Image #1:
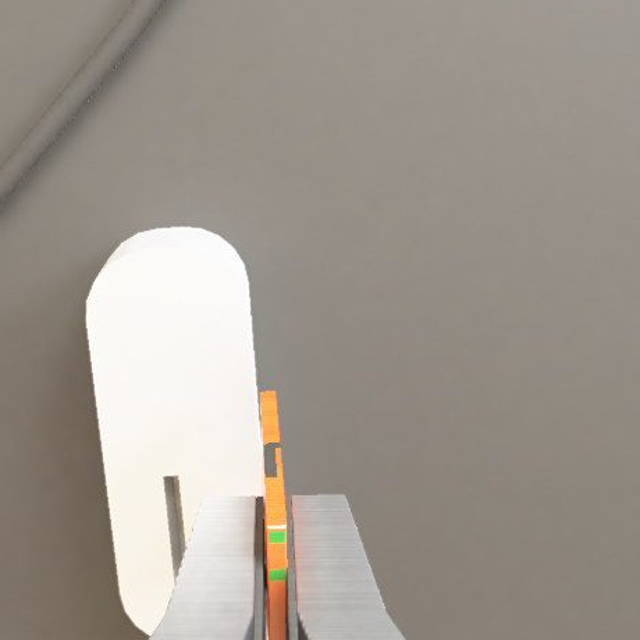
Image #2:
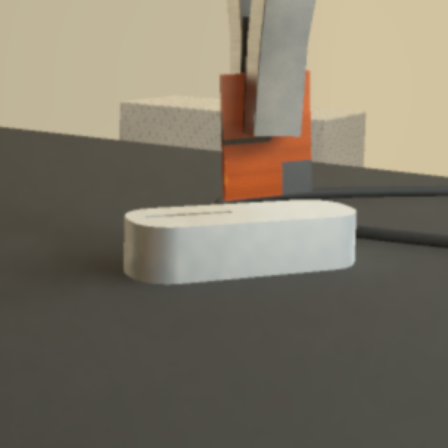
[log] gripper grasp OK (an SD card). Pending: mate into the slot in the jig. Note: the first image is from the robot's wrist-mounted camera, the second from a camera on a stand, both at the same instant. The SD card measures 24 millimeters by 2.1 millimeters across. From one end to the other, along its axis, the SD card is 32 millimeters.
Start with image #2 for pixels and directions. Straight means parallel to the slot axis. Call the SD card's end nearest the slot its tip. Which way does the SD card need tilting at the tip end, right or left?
Left

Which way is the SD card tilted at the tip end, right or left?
Right

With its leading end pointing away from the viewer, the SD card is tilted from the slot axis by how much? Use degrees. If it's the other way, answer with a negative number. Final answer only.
1

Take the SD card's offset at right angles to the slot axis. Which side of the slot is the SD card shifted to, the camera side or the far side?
The camera side, 7 mm.

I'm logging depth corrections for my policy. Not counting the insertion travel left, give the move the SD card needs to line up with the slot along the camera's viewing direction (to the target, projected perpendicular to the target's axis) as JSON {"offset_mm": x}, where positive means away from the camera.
{"offset_mm": 7}

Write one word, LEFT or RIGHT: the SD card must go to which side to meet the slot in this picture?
LEFT

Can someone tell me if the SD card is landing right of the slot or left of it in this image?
It's landing right of it.

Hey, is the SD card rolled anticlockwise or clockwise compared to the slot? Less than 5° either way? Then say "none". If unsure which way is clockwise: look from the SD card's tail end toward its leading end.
none

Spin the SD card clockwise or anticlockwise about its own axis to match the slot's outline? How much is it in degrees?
Anticlockwise, 3°
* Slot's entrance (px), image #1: [178, 547]
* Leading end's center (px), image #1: [268, 467]
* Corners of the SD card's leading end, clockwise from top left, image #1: [260, 391], [275, 391], [276, 539], [262, 540]
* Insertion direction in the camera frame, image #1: [-0.02, -0.23, 0.97]
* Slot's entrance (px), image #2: [189, 214]
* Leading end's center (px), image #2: [267, 196]
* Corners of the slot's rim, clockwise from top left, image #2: [143, 215], [229, 210], [233, 212], [146, 217]
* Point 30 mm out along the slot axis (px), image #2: [192, 101]
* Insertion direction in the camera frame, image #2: [-0.04, 1.00, 0.08]
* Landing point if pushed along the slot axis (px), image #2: [266, 222]
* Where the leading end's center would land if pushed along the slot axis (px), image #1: [267, 446]
